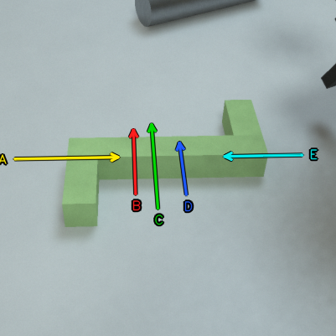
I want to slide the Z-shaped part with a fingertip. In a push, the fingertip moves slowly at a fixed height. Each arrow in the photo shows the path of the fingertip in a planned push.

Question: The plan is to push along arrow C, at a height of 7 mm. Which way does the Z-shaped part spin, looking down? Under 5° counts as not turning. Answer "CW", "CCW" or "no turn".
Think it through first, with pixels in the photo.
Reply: The push goes from [157, 208] to [151, 124].
In the photo, it goes mostly up.
The center of mass is at [166, 157].
The push's line passes left of the center of mass.
Pushing up, left of the center of mass, turns it clockwise.
Answer: CW
